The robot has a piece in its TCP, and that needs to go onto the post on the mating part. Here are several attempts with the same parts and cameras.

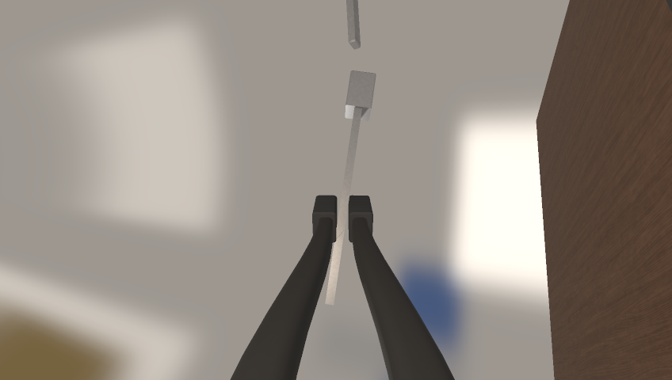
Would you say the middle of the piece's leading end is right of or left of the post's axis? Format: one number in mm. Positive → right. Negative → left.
+2.2
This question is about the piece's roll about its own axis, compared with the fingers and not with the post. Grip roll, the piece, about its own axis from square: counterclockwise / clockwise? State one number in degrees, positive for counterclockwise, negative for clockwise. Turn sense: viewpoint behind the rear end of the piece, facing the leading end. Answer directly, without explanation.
0.0
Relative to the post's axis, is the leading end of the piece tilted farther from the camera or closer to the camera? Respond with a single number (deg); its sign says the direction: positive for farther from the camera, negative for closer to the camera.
+1.5
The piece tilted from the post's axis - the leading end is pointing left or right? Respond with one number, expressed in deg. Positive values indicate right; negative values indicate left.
+10.9
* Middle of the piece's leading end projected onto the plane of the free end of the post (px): (361, 53)
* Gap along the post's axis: 10.9 mm

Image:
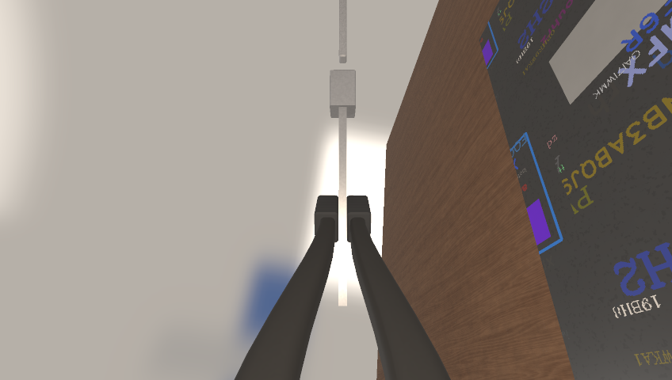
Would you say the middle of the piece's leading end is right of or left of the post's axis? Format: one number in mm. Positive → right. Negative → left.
0.0
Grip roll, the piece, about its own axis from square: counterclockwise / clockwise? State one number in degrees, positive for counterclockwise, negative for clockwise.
0.0
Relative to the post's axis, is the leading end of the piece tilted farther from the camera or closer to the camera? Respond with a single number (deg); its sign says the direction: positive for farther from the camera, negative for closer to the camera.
0.0
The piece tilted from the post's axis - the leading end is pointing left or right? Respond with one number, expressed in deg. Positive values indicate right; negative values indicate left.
0.0
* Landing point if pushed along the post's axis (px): (342, 59)
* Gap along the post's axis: 7.3 mm

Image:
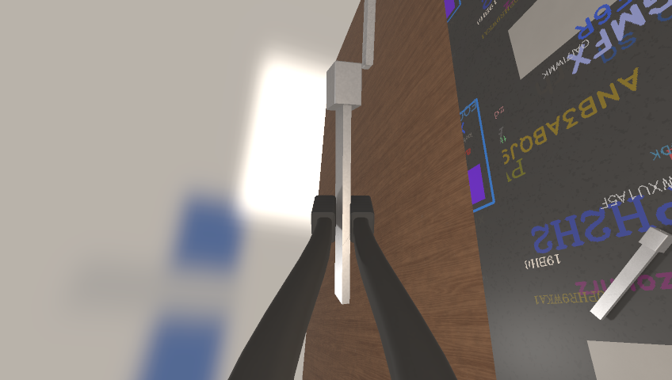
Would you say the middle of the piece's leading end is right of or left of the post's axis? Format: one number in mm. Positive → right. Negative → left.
-8.2
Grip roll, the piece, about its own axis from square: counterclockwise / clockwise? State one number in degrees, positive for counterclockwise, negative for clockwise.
-17.0
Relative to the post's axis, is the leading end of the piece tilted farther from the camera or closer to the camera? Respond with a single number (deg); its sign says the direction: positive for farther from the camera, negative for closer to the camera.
-0.5
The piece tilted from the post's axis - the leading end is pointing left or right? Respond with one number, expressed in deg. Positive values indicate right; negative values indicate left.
-1.6
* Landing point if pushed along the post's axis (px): (343, 62)
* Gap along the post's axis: 1.7 mm

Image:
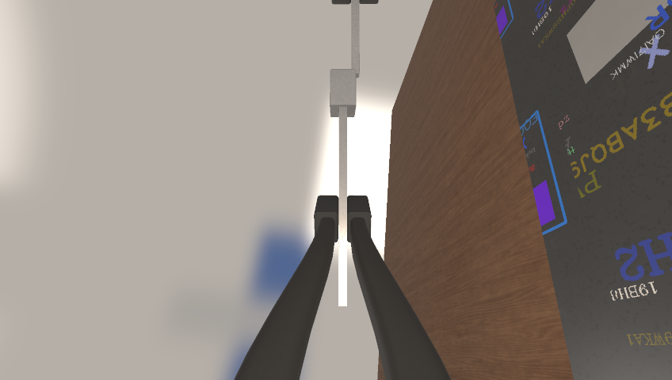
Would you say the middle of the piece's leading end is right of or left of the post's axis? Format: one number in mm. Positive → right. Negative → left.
-4.8
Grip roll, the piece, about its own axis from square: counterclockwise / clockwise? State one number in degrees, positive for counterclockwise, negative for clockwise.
-0.9
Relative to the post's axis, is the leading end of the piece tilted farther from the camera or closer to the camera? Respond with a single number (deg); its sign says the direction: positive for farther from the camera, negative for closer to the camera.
+5.3
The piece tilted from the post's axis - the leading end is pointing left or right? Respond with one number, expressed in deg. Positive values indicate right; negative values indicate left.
0.0
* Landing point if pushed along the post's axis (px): (342, 75)
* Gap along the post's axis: 0.7 mm
